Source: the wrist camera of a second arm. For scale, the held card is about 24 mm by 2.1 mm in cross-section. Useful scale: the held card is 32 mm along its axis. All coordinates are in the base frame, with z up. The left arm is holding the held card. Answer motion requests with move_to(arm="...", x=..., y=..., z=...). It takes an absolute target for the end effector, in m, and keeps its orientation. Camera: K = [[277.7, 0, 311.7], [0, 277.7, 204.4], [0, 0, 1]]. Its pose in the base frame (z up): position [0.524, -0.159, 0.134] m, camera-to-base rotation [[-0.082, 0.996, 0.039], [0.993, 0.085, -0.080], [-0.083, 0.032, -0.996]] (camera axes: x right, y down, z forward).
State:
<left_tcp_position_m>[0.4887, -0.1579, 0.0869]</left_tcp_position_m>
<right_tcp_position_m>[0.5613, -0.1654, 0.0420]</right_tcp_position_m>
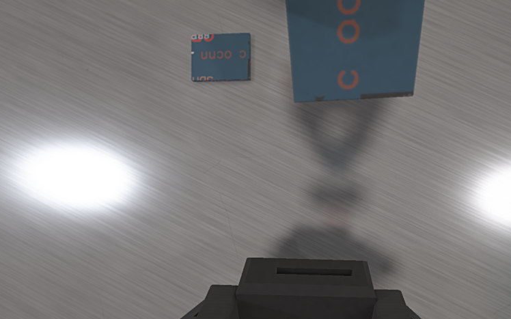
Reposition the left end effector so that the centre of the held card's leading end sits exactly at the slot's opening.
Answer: move_to(arm="left", x=0.5339, y=-0.1644, z=0.0562)
